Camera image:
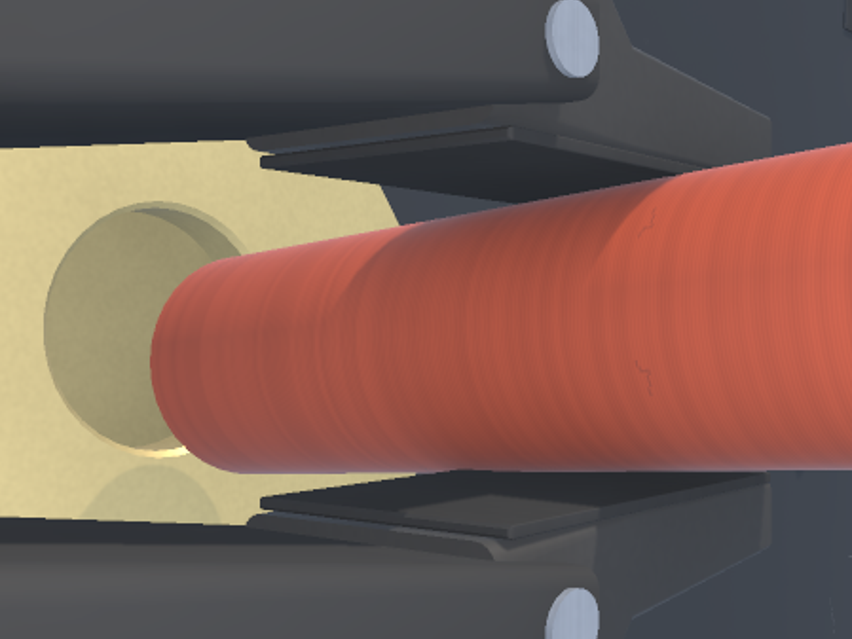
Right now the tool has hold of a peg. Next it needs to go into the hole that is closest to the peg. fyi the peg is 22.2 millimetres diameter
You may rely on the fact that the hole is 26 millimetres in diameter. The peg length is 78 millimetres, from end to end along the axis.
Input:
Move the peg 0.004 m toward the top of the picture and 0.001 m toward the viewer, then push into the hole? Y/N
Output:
No. Tilt the peg's rear end 4° toward the bottom of the picture and 3° away from the viewer, pivoting on its tip. Then make that move, and push it straight in.
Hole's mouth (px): [168, 329]
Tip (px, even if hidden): [240, 365]
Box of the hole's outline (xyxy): [50, 208, 268, 450]
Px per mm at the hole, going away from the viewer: 8.4
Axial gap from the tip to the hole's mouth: 0.010 m
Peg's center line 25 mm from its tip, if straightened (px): [416, 369]
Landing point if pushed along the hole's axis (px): [179, 364]
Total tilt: 5°
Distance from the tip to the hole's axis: 0.004 m
